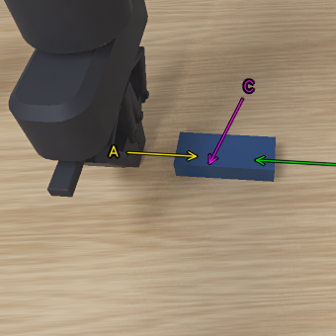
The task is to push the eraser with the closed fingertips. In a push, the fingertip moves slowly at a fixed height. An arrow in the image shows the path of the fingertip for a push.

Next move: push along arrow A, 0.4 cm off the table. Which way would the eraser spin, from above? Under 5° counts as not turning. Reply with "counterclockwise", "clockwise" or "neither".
neither

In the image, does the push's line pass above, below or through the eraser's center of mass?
Through it

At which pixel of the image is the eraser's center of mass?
[226, 156]

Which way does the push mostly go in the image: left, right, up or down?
right
